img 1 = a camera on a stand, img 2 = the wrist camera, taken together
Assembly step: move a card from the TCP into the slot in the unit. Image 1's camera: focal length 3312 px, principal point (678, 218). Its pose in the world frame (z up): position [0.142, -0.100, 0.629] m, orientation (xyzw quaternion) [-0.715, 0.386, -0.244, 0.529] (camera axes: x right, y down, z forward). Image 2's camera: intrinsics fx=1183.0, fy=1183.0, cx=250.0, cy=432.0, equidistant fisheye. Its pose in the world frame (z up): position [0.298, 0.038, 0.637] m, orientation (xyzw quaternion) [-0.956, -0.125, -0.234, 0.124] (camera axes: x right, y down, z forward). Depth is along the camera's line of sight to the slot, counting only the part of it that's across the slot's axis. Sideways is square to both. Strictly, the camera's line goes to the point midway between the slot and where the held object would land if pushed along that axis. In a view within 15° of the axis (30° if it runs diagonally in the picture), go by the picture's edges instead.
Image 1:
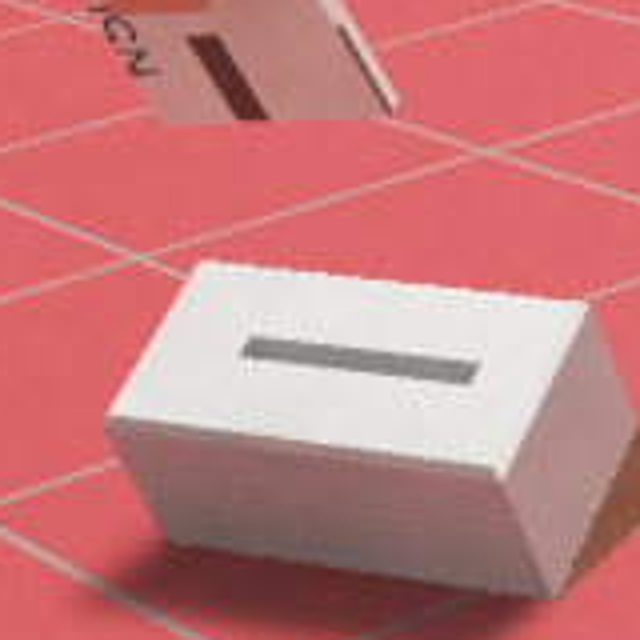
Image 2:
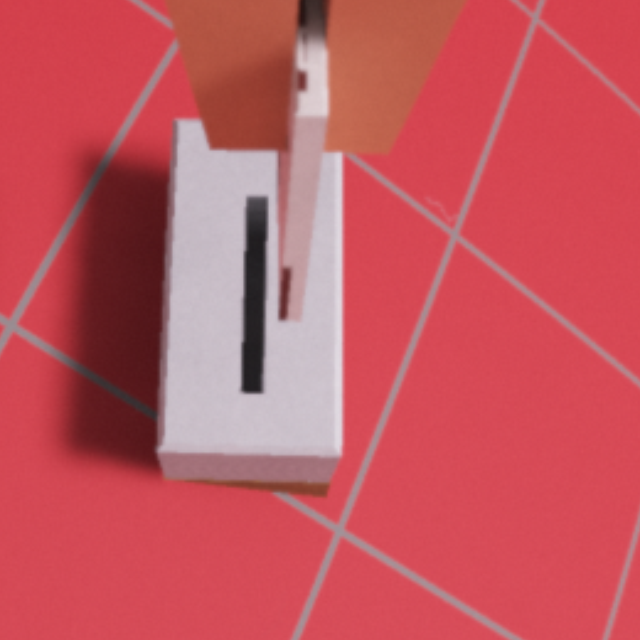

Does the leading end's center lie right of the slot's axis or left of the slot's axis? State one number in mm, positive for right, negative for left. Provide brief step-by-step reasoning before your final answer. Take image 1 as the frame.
Leading end at (280, 114), slot at (358, 360)
Gap along the axis ≈ 29.2 mm
Pushed straight in, it lands at (385, 340)
Its miss has a component of 33.2 px right
Scale that way ≈ 10.96 px/mm
Offset = 33.2 / 10.96 = 3.0 mm
Answer: 3.0
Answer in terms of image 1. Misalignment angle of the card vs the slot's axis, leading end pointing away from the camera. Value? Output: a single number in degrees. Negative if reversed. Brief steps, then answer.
Leading end at (280, 114)
10 mm back along its center line: (227, 29)
If it were straight, that would be at (240, 29)
The difference has a component of 6.4 px away from the camera
At about 7.19 px/mm, that's 6.4 / 7.19 = 0.9 mm
Its rear end leans asin(0.9 / 10) = 5° that way, so its leading end points toward the camera
Answer: -5
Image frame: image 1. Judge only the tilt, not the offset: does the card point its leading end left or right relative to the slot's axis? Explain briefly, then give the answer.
Leading end at (280, 114)
10 mm back along its center line: (227, 29)
If it were straight, that would be at (240, 29)
The difference has a component of 11.7 px left
At about 11.97 px/mm, that's 11.7 / 11.97 = 1.0 mm
Its rear end leans asin(1.0 / 10) = 6° that way, so its leading end points right
Answer: right
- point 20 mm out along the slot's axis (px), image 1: (285, 208)
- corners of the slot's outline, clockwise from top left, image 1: (250, 335), (482, 363), (470, 385), (237, 356)
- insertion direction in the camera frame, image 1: [0.25, 0.69, 0.68]
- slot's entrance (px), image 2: (254, 291)
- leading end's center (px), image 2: (288, 207)
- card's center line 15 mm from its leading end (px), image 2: (296, 115)
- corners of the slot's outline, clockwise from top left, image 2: (245, 195), (268, 196), (264, 393), (240, 393)
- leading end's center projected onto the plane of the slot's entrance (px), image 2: (277, 305)
